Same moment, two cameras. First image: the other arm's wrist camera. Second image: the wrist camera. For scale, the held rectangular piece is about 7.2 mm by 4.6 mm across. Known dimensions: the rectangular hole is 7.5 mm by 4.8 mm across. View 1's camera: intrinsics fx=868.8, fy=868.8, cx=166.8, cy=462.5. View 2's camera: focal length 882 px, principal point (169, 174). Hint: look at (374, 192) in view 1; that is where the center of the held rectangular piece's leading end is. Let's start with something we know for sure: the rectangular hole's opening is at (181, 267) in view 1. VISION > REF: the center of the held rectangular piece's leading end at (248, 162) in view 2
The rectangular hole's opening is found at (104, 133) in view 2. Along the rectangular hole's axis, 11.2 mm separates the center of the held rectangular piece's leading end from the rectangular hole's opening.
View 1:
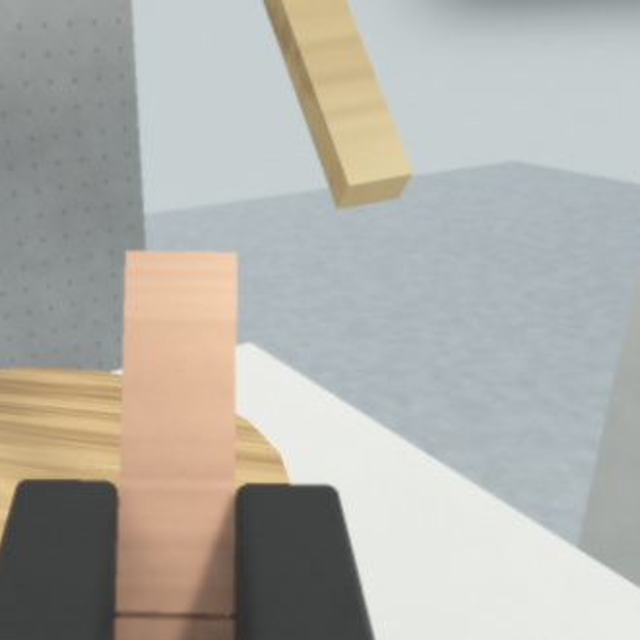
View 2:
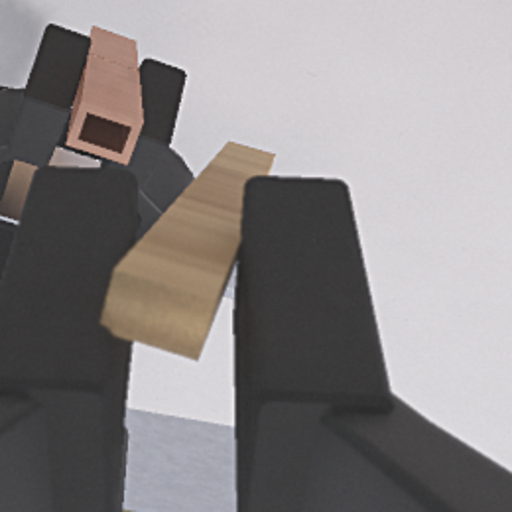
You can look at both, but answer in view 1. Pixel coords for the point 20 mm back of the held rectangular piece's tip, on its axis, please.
(318, 39)
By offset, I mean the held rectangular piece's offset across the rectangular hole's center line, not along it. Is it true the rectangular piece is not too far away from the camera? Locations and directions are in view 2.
No
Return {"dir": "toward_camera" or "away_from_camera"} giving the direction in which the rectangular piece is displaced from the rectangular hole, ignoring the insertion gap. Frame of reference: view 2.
{"dir": "away_from_camera"}
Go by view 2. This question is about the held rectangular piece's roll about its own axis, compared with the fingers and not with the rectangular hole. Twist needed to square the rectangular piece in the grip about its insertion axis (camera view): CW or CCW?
CCW
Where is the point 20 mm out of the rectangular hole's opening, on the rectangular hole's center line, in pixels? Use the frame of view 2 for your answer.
(102, 178)
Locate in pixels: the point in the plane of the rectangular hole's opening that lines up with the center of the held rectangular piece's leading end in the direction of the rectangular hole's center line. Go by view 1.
(376, 293)
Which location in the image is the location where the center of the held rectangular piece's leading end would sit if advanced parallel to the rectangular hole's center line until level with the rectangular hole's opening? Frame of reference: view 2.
(238, 138)
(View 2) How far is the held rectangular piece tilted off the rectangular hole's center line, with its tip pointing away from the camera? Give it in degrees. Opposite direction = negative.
14
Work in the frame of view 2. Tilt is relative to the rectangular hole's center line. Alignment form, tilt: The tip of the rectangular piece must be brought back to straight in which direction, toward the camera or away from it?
The tip must be brought back 14° toward the camera.
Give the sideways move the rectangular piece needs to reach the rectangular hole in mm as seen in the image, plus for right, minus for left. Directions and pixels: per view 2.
-21 mm
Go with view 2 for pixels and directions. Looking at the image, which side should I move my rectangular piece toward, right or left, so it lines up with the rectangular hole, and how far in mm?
Left, 21 mm
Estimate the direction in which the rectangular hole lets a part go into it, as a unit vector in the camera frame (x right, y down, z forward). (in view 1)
[-0.02, 0.99, -0.15]
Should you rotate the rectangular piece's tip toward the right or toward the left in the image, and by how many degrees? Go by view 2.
Toward the left, 11°
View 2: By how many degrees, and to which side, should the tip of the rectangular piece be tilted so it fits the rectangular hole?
11° to the left
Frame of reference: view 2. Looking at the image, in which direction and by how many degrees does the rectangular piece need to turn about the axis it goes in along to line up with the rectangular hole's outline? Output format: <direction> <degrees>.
clockwise 6
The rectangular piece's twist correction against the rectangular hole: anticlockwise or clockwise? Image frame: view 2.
The twist correction is clockwise.
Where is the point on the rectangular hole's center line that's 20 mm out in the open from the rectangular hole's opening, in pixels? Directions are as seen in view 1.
(184, 78)
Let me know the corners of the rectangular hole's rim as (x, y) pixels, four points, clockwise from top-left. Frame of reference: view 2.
(87, 112), (132, 127), (121, 154), (77, 139)
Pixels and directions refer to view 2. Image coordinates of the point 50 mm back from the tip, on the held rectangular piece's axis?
(202, 238)
